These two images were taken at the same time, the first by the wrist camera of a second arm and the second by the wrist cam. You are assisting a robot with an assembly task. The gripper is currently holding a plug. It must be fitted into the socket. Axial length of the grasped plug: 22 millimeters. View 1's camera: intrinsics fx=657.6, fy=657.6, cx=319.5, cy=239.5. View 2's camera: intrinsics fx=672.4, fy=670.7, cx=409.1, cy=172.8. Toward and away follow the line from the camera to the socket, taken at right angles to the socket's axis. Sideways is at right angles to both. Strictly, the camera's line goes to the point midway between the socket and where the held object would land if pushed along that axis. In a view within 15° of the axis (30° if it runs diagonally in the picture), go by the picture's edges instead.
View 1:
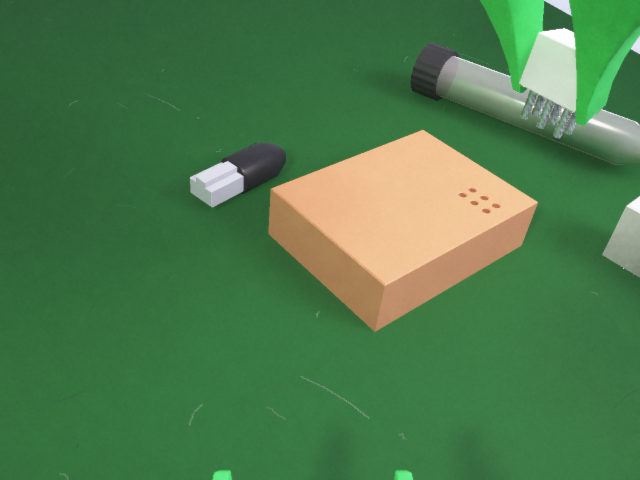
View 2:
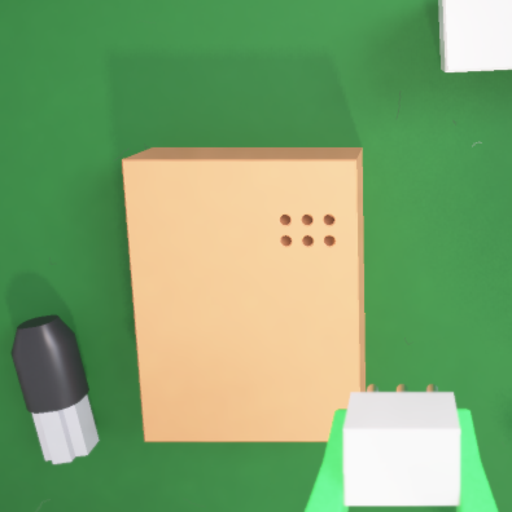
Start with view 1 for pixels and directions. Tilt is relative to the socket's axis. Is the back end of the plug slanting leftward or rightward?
It slants rightward.
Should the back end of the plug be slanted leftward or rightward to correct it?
It should be slanted leftward.
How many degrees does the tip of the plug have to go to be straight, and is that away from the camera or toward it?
5°, away from the camera
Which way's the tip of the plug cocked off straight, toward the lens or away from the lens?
Toward
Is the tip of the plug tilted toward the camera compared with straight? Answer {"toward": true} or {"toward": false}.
{"toward": true}
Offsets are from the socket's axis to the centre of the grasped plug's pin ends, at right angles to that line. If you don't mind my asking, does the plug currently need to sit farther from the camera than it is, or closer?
farther
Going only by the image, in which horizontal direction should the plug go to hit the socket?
Leftward
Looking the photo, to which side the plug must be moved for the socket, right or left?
Left
